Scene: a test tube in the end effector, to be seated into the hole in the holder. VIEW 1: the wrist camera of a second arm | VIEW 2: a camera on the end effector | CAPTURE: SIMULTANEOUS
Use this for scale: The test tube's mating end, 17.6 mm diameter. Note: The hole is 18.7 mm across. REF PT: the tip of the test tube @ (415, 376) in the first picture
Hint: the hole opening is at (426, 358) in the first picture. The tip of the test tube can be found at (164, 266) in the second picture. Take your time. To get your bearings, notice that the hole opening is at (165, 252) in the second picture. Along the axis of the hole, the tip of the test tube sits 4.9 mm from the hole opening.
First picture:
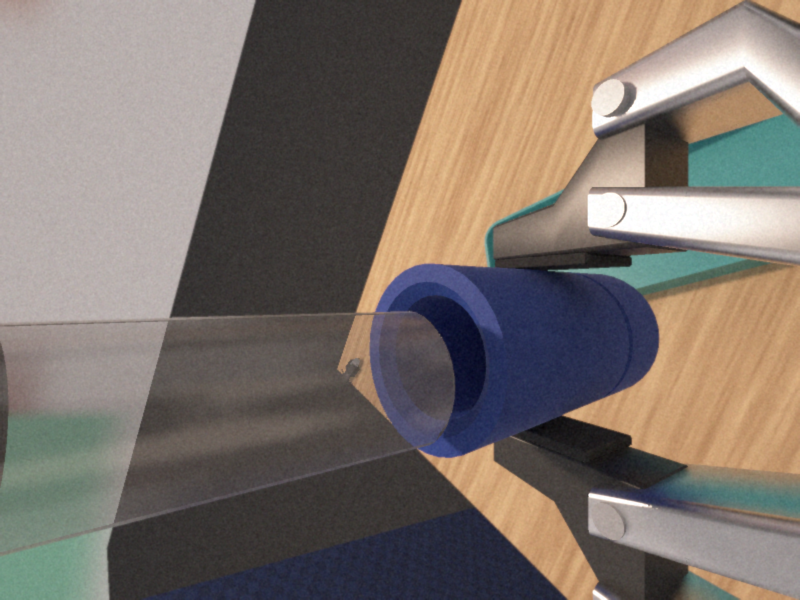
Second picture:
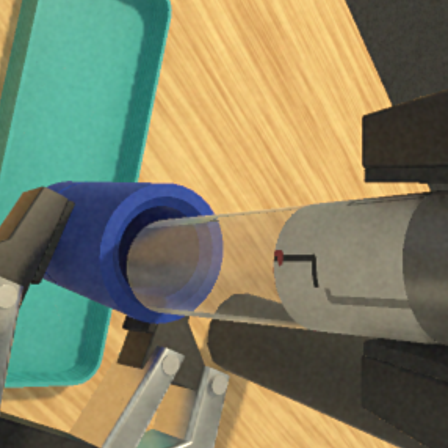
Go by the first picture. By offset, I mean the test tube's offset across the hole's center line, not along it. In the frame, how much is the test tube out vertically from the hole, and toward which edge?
2.2 mm, toward the bottom edge

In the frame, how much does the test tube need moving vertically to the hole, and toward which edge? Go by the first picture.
2.2 mm, toward the top edge
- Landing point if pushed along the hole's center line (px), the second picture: (153, 263)
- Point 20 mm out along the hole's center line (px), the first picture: (302, 377)

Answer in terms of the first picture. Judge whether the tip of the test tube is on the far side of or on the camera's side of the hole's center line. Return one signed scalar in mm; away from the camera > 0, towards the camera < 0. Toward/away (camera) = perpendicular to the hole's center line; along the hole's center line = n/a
-2.4

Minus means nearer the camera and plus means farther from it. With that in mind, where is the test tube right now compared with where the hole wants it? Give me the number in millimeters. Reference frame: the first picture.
-2.4 mm
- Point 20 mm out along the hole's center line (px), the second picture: (219, 264)
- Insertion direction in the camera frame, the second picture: [-0.55, 0.00, 0.84]
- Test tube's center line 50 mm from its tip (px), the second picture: (367, 266)
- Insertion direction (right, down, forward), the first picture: [0.75, 0.00, 0.66]
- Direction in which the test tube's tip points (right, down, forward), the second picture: [-0.60, 0.11, 0.80]
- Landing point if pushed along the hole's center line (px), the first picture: (440, 371)

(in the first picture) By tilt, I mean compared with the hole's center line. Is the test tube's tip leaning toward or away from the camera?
It's leaning toward the camera.

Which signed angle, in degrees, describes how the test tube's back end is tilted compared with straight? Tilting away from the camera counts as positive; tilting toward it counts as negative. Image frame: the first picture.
+7.0°
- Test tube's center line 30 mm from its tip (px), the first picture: (154, 412)

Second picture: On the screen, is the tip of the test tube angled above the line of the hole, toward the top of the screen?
No

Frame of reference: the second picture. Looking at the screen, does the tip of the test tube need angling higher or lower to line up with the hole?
Higher
